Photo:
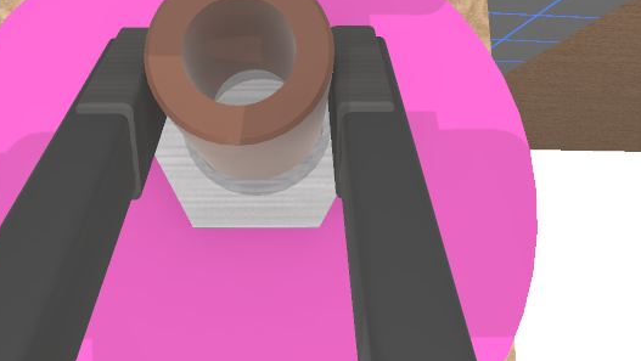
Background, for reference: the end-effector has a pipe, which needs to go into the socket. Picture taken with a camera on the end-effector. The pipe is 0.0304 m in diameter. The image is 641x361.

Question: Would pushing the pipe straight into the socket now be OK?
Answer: Yes. It's lined up and straight, so slide it straight in.
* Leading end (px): [254, 109]
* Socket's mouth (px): [257, 119]
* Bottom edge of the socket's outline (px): [256, 186]
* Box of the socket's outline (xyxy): [191, 56, 323, 186]
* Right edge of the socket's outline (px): [323, 119]
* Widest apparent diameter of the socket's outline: 133 px
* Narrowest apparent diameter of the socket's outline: 129 px
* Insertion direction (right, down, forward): [0.01, 0.28, 0.96]
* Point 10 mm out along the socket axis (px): [254, 110]
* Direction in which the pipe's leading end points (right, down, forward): [0.00, 0.28, 0.96]
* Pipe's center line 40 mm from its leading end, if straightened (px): [241, 60]
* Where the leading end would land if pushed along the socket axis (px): [257, 119]
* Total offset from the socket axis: 0.1 mm
